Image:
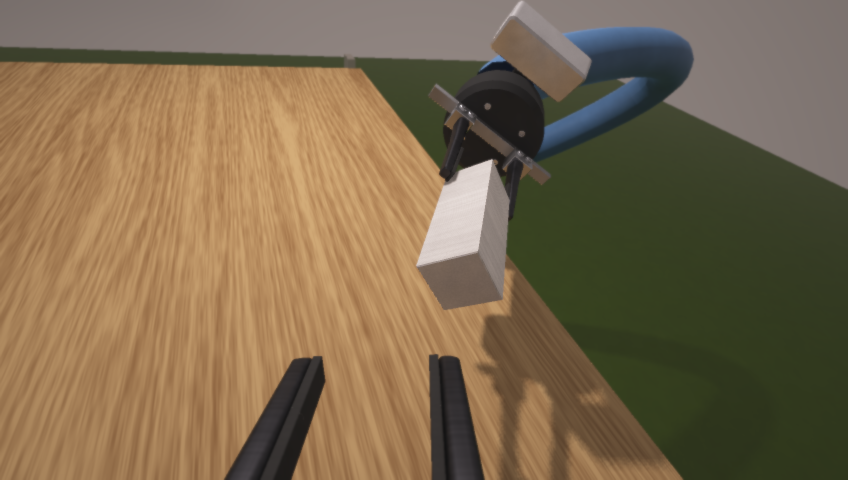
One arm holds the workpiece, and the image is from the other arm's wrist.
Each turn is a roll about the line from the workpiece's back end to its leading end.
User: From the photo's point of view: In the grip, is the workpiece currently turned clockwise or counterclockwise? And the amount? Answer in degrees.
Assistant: Clockwise, 29.3°
